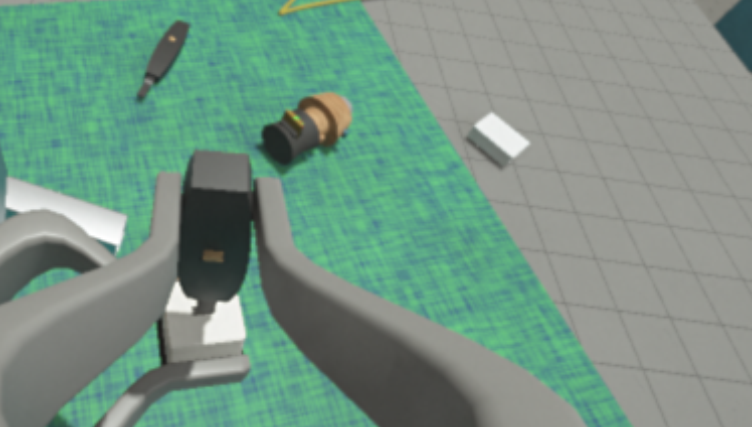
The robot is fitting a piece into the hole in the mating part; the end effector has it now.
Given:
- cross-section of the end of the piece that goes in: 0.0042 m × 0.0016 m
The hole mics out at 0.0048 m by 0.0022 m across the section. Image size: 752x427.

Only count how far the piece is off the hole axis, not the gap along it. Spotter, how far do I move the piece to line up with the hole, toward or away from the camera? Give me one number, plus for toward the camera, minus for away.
-0.8 mm
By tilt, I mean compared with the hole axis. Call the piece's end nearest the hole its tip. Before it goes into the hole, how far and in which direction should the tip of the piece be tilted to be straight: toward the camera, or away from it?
4° toward the camera
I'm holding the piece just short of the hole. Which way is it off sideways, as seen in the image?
Right.
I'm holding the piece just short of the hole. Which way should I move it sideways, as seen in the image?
Left.
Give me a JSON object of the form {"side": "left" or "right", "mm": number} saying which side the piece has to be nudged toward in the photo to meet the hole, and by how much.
{"side": "left", "mm": 0.7}
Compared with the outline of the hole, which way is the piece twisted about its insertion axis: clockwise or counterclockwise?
It's twisted clockwise.
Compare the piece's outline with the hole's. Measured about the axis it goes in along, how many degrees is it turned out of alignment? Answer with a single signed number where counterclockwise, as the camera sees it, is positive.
-13 degrees
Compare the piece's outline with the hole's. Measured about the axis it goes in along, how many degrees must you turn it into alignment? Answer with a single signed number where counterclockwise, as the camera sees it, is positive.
+13 degrees
